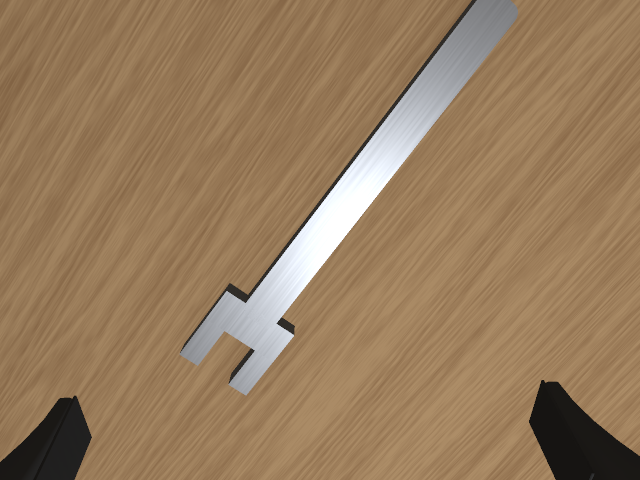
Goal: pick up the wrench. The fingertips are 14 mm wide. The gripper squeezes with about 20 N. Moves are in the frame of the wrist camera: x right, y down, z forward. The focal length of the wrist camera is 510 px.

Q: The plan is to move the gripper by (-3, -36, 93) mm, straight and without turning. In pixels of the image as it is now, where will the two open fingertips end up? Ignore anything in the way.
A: (180, 252) and (433, 245)

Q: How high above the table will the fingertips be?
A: 30 mm

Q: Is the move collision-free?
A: Yes

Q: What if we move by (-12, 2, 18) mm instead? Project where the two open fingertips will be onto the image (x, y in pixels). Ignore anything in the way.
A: (70, 402) and (463, 388)
